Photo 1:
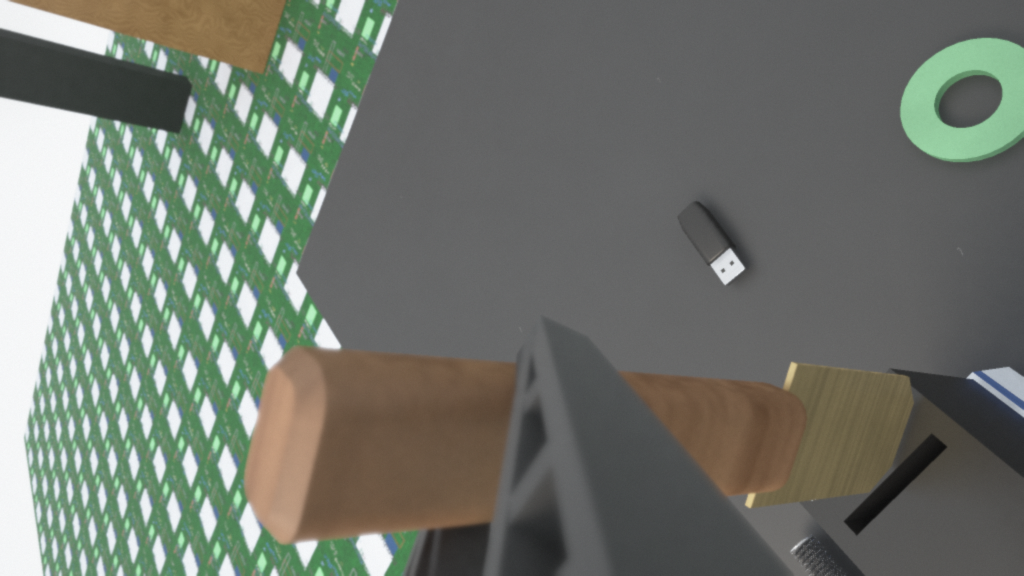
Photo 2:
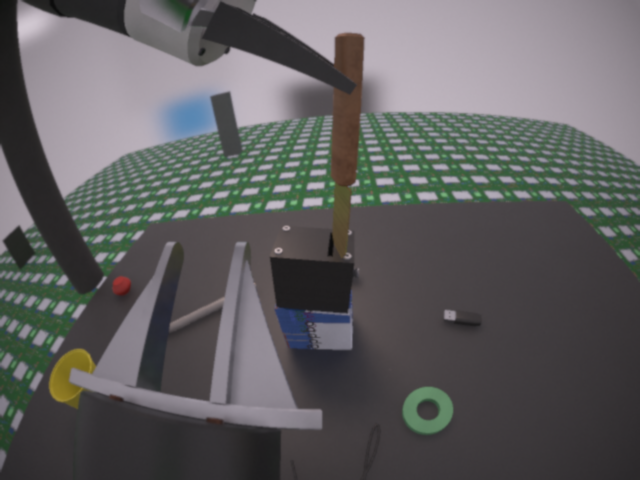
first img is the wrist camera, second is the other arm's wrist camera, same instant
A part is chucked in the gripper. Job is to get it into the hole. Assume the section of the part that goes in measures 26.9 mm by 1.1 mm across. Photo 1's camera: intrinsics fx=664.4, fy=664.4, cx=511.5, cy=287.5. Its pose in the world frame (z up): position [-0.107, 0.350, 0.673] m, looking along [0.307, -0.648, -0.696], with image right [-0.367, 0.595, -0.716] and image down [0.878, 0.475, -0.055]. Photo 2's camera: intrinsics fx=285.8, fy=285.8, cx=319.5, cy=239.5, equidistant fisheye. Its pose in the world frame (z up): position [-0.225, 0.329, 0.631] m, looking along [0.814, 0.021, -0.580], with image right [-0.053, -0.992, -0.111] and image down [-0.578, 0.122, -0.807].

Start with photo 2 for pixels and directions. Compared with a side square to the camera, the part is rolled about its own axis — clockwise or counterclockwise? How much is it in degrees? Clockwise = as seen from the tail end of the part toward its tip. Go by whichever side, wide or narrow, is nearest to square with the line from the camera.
counterclockwise, 22 degrees

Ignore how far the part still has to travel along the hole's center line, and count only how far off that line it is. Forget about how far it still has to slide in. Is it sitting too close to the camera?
Yes

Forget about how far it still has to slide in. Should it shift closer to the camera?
No

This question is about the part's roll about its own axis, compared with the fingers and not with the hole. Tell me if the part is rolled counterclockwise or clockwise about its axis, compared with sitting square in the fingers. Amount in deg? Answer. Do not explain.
counterclockwise, 22 degrees

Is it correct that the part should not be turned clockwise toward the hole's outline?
No

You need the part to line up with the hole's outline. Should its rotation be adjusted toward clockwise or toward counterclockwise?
It should be adjusted toward clockwise.

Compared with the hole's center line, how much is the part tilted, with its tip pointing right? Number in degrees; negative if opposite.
0
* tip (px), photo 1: (901, 434)
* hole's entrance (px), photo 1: (893, 486)
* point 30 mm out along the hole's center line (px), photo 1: (829, 494)
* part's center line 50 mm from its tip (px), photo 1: (785, 435)
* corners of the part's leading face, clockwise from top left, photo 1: (911, 402), (913, 403), (891, 465), (889, 464)
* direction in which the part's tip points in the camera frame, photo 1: [0.78, 0.13, 0.62]
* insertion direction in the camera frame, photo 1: [0.78, 0.13, 0.62]
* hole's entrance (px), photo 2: (331, 243)
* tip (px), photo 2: (338, 251)
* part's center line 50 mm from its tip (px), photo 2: (342, 188)
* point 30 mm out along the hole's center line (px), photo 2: (332, 209)
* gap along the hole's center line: 1.4 mm
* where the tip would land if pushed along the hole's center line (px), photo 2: (338, 253)
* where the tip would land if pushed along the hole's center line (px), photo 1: (904, 434)
